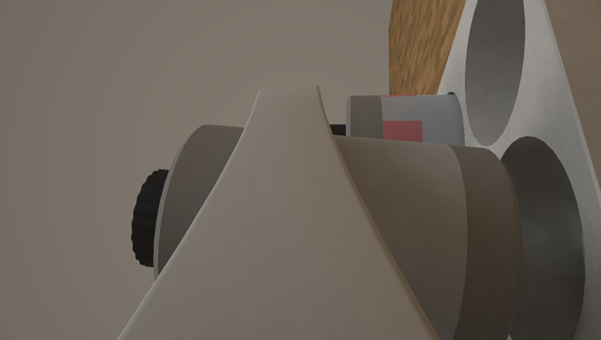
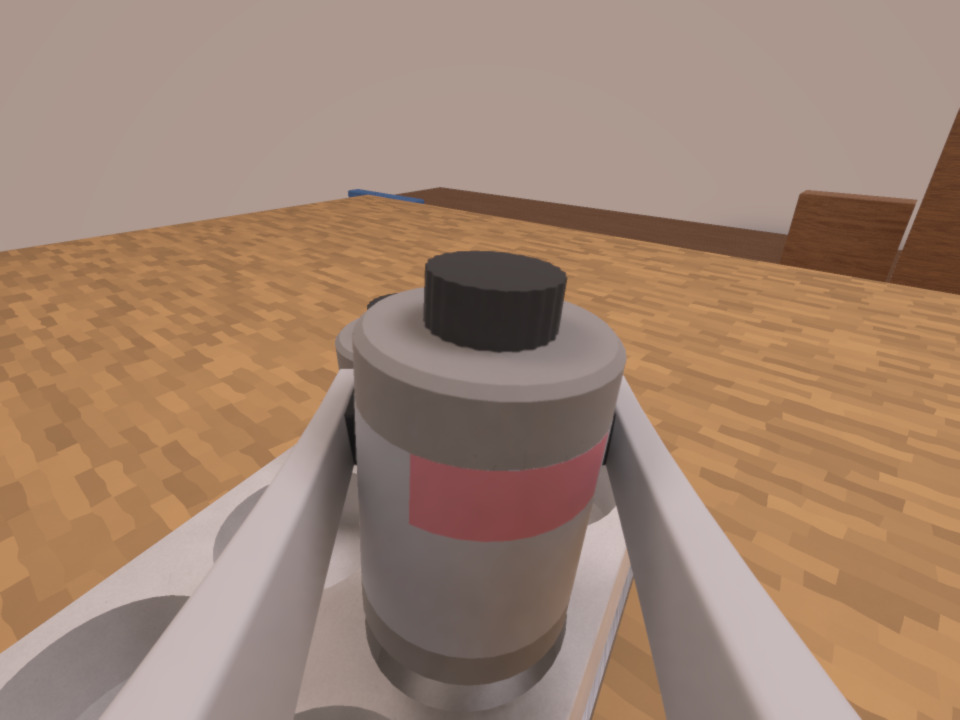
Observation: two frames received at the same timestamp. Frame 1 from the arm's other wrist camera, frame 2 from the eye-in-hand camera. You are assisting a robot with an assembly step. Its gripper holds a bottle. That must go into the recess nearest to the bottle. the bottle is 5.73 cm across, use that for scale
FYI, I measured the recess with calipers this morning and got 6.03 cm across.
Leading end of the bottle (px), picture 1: (478, 252)
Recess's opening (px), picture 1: (523, 244)
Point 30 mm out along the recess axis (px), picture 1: (412, 240)
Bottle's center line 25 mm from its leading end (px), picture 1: (386, 242)
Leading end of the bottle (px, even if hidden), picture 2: (465, 585)
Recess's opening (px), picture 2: (466, 603)
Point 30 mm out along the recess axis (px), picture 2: (465, 531)
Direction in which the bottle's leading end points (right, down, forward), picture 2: [-0.08, 0.89, 0.44]
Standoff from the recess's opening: 13 mm
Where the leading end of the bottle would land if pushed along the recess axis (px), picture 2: (466, 614)
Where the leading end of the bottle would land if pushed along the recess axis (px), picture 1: (528, 254)
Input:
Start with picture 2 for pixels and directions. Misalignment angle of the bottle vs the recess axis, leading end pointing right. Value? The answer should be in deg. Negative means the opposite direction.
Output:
-4.6
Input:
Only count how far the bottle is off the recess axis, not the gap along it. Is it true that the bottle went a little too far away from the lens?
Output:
No
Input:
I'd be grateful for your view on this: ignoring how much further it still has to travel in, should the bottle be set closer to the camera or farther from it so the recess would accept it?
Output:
farther
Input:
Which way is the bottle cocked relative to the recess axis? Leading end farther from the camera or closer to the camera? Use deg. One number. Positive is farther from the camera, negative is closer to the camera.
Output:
-1.1
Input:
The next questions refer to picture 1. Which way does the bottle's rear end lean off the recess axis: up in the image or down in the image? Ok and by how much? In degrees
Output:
4.2 degrees up
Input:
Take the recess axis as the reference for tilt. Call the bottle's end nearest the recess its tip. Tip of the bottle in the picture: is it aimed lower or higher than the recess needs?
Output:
lower
